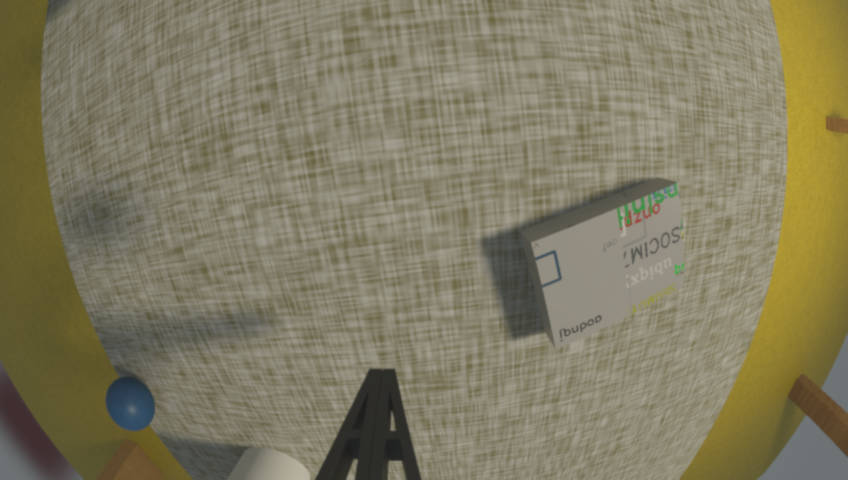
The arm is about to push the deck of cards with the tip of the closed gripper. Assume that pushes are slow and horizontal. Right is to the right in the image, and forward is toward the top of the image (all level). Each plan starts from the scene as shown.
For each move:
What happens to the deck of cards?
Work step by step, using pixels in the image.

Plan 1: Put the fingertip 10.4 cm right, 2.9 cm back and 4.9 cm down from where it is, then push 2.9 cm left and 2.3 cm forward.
Center of mass: (613, 261)
Path: (585, 345) to (545, 313)
Looking along the push, its line passes 4.2 cm left of the center of mass.
Pushing on the left turns it clockwise.
Answer: It slides, and turns clockwise by about 20° (seen from above).

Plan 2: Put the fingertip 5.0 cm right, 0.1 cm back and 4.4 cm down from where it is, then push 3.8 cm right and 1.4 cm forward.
Center of mass: (613, 261)
Path: (501, 312) to (579, 280)
The line of the push goes through the center of mass.
That leaves almost no lever to turn it.
Answer: It slides along with almost no turn.

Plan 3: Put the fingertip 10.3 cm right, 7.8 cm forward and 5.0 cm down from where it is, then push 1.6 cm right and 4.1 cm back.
Center of mass: (613, 261)
Path: (615, 143) to (631, 230)
Looking along the push, its line passes 1.5 cm left of the center of mass.
Pushing on the left turns it clockwise.
Answer: It slides, and turns clockwise by about 20° (seen from above).

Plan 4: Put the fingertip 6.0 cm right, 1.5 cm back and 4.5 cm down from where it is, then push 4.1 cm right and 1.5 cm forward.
Center of mass: (613, 261)
Path: (517, 334) to (595, 301)
Looking along the push, its line passes 1.6 cm right of the center of mass.
Pushing on the right turns it counterclockwise.
Answer: It slides, and turns counterclockwise by about 15° (seen from above).

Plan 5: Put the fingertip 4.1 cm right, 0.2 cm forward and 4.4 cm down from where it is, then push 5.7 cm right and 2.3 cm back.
Center of mass: (613, 261)
Path: (482, 308) to (583, 339)
Looking along the push, its line passes 4.3 cm right of the center of mass.
Pushing on the right turns it counterclockwise.
Answer: It slides, and turns counterclockwise by about 25° (seen from above).

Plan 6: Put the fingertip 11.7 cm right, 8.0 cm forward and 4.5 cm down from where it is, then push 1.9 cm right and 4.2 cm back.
Center of mass: (613, 261)
Path: (644, 143) to (662, 230)
Looking along the push, its line passes 3.2 cm left of the center of mass.
Pushing on the left turns it clockwise.
Answer: It slides, and turns clockwise by about 25° (seen from above).

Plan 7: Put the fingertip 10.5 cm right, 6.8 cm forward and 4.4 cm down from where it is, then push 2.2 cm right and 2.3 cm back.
Center of mass: (613, 261)
Path: (624, 166) to (653, 217)
Looking along the push, its line passes 3.0 cm left of the center of mass.
Pushing on the left turns it clockwise.
Answer: It slides, and turns clockwise by about 20° (seen from above).

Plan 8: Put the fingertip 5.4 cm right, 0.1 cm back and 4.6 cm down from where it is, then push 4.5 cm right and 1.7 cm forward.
Center of mass: (613, 261)
Path: (507, 309) to (598, 272)
Looking along the push, its line passes 0.1 cm right of the center of mass.
That leaves almost no lever to turn it.
Answer: It slides along with almost no turn.
